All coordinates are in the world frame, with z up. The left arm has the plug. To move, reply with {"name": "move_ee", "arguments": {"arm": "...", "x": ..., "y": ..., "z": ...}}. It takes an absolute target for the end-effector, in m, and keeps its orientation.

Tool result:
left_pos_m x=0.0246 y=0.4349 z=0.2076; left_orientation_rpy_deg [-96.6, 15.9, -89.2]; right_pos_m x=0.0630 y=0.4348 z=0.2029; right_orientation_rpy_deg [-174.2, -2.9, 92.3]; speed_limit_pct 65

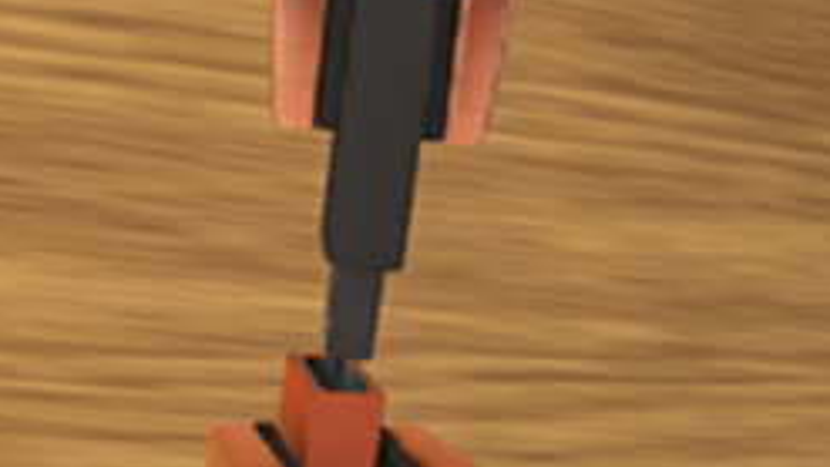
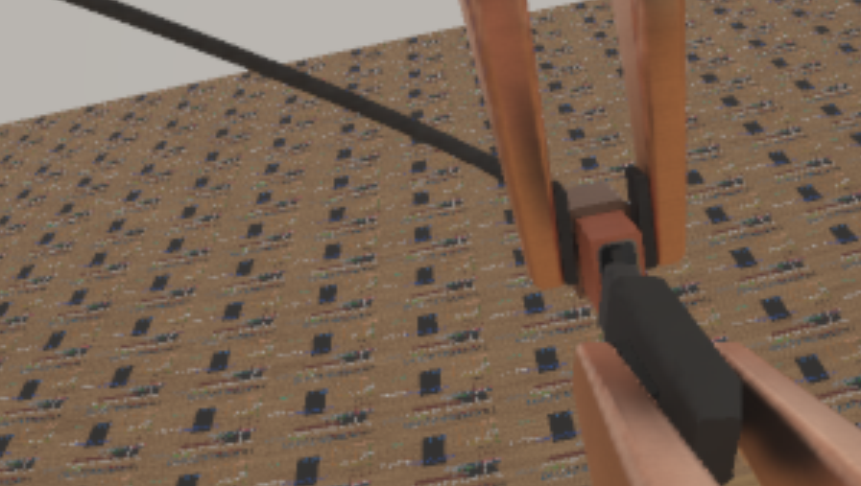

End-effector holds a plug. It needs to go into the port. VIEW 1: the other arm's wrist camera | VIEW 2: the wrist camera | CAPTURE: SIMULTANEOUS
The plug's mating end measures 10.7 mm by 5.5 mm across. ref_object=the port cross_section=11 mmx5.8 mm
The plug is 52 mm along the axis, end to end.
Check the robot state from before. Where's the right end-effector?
x=0.0630 y=0.4348 z=0.2029
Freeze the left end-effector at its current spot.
{"name": "move_ee", "arguments": {"arm": "left", "x": 0.0246, "y": 0.4349, "z": 0.2076}}
